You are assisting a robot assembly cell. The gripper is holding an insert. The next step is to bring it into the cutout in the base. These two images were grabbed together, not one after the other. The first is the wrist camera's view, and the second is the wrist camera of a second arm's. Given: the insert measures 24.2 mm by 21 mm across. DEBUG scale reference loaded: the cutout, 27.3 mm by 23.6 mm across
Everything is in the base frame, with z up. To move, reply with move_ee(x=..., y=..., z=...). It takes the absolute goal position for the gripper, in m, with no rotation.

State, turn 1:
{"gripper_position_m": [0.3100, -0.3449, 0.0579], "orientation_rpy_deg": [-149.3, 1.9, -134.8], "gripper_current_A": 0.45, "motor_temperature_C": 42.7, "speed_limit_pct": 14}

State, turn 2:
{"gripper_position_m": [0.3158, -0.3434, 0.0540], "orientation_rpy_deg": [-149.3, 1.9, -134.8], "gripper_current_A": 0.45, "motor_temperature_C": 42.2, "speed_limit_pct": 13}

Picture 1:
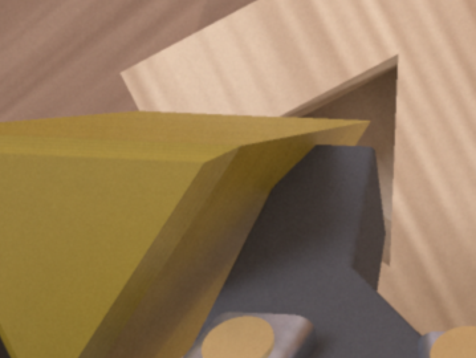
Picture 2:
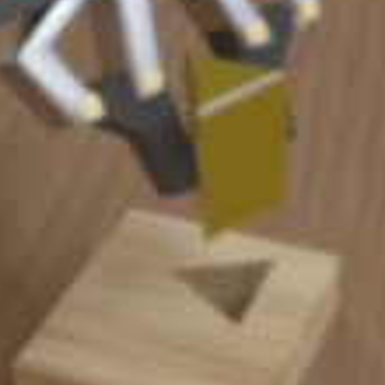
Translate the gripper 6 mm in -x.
move_ee(x=0.3098, y=-0.3434, z=0.0540)

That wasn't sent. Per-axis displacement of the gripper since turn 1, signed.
[0.0058, 0.0015, -0.0039]

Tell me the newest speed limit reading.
13%
